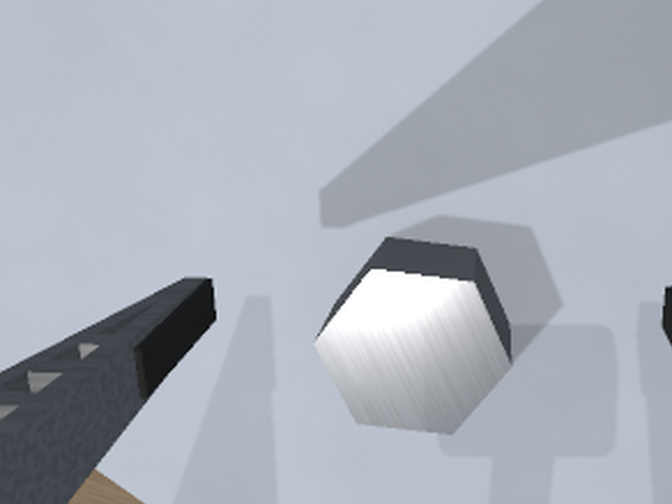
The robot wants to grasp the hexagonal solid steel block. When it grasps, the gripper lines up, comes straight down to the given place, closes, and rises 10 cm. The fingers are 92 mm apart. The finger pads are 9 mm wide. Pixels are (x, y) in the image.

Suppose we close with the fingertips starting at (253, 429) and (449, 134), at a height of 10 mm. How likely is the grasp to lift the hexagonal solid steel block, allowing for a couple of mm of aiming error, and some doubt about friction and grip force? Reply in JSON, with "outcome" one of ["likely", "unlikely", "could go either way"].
{"outcome": "could go either way"}
